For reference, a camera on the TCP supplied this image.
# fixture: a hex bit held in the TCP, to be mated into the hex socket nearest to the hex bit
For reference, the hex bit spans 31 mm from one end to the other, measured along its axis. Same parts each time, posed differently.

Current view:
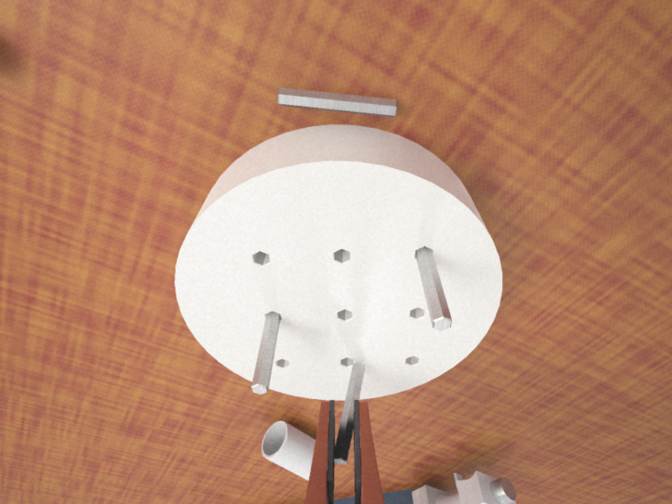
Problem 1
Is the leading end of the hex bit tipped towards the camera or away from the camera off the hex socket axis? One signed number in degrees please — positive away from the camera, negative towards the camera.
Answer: -6
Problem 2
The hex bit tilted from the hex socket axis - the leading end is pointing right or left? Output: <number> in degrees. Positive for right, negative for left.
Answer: +12
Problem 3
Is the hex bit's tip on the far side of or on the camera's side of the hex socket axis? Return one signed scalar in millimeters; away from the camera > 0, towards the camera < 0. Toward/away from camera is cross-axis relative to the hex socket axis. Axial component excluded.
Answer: 0.0
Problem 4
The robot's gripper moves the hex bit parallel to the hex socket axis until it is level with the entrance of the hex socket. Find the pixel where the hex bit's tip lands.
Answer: [358, 362]
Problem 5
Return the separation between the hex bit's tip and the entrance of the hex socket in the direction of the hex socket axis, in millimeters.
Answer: 1.4 mm

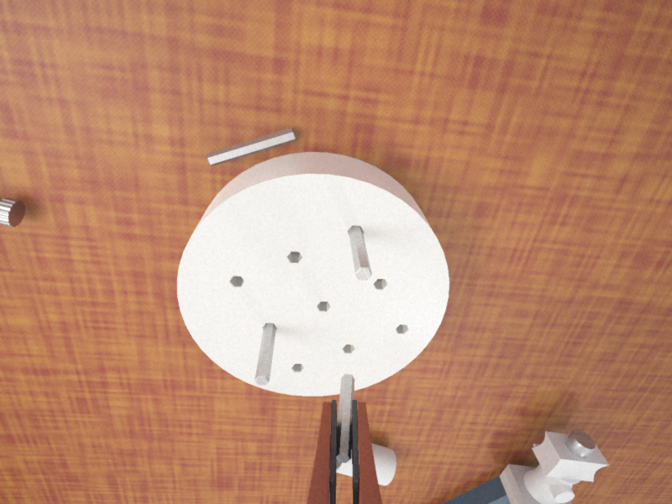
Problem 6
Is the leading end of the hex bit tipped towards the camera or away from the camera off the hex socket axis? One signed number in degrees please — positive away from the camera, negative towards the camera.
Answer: +4
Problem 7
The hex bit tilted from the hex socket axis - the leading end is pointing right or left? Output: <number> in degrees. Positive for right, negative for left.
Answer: +6
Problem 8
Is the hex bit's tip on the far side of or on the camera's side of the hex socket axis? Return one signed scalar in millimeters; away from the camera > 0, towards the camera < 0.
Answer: -3.8
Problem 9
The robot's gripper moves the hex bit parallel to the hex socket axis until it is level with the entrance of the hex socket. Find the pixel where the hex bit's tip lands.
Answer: [344, 342]
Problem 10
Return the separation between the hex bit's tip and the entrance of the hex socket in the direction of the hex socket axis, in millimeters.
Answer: 17.7 mm

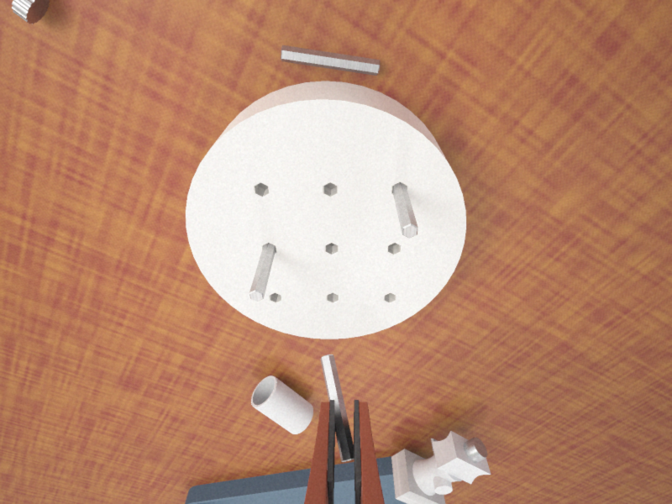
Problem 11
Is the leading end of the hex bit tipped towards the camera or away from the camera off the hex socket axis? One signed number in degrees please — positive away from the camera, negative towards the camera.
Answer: -28
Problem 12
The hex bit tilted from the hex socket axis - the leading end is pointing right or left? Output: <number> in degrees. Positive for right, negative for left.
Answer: -14
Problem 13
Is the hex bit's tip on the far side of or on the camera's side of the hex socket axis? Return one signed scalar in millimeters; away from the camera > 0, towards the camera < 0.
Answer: 0.0
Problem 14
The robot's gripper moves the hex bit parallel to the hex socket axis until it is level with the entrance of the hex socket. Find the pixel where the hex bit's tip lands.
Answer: [329, 298]
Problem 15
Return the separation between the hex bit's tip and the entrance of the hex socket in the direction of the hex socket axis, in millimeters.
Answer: 28.4 mm

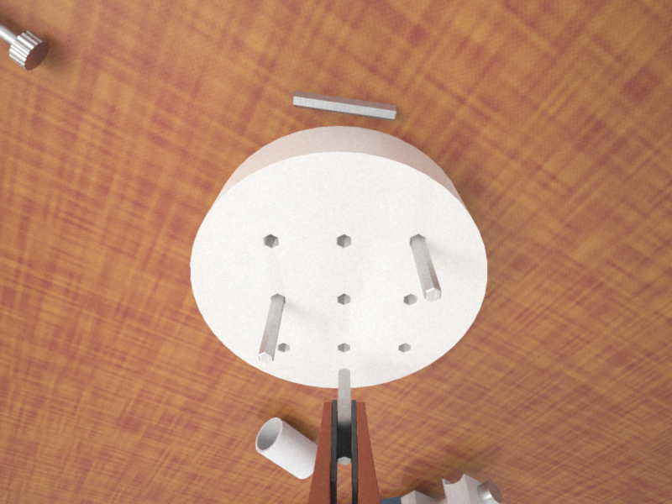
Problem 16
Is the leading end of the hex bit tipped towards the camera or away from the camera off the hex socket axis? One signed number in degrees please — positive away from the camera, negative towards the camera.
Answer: 0
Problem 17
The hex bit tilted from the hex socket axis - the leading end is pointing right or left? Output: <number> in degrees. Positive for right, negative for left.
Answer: 0
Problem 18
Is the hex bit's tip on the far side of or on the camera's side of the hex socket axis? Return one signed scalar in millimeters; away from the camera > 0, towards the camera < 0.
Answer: 0.0
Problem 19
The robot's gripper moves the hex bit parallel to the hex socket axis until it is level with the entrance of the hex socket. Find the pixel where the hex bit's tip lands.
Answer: [344, 348]
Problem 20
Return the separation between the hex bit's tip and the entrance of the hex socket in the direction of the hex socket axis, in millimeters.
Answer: 10.7 mm

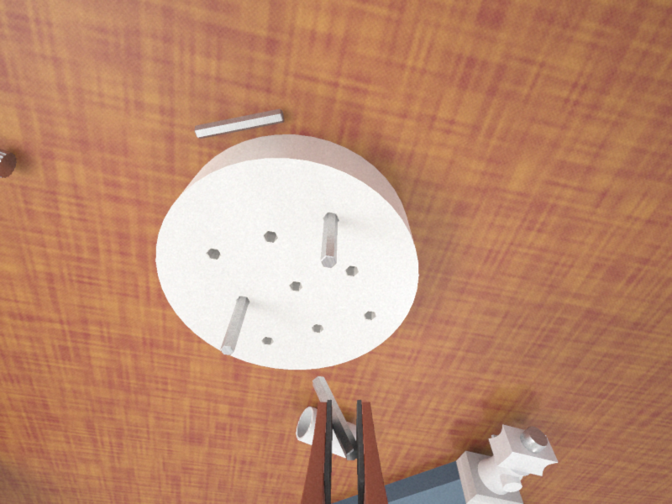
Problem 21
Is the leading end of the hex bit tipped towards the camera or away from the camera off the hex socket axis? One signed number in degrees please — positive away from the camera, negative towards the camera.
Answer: +10
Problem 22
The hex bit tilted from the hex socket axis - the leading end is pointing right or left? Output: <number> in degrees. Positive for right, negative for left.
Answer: -21
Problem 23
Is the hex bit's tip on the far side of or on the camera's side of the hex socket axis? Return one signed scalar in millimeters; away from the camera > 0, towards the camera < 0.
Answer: -3.1
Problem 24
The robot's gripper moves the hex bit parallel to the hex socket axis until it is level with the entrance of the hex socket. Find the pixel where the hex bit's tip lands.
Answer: [321, 323]
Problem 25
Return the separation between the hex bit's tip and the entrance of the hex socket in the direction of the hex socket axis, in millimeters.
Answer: 27.7 mm
